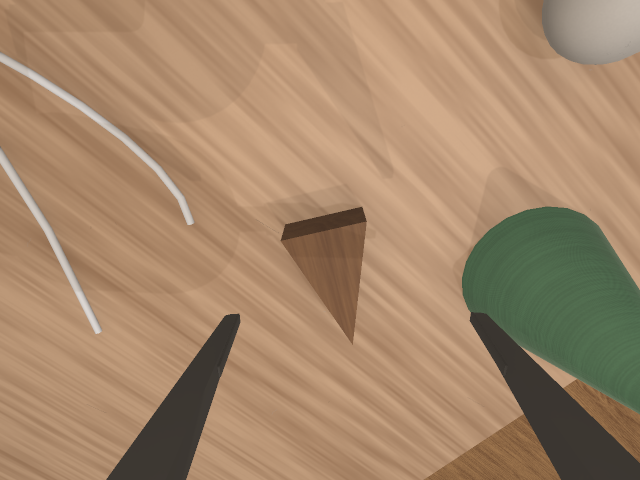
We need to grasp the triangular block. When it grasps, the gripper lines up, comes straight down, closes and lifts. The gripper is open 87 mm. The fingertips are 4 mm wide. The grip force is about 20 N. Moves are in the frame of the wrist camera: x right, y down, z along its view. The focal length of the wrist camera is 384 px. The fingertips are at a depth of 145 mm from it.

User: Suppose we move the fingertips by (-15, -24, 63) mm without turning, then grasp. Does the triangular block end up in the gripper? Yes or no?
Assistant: Yes

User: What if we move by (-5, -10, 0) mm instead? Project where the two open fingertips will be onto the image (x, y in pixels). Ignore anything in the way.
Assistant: (226, 291) and (456, 289)

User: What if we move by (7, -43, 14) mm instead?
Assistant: (264, 208) and (474, 206)
